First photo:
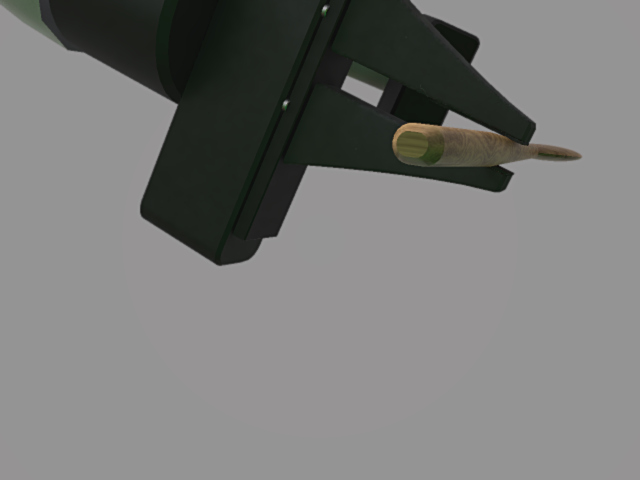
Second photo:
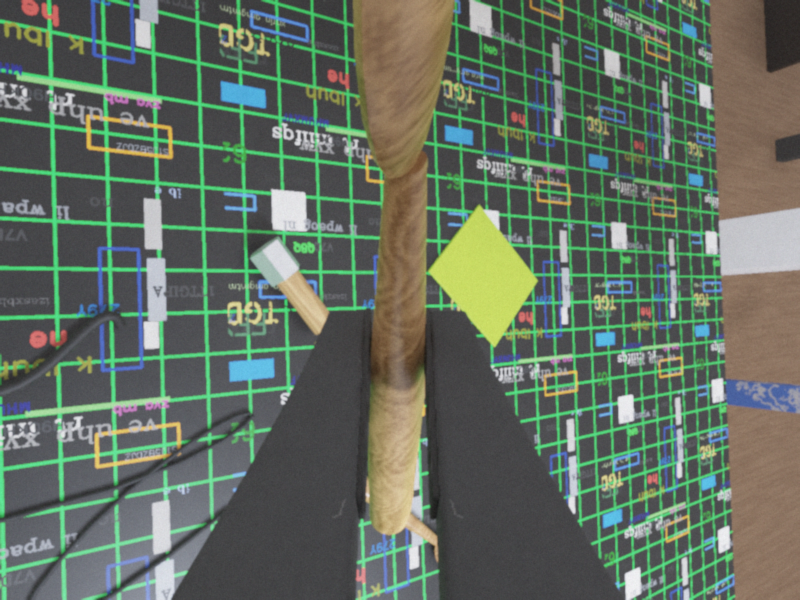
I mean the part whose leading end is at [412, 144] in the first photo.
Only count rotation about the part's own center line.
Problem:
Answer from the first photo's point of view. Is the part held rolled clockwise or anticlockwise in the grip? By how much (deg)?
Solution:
Anticlockwise, 18°
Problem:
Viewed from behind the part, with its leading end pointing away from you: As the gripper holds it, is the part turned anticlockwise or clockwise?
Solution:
Clockwise
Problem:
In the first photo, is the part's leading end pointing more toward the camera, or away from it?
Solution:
Toward
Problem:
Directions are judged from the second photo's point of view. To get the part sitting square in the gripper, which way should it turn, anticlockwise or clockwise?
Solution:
Anticlockwise
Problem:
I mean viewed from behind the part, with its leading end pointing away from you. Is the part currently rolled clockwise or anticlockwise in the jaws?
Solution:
Clockwise
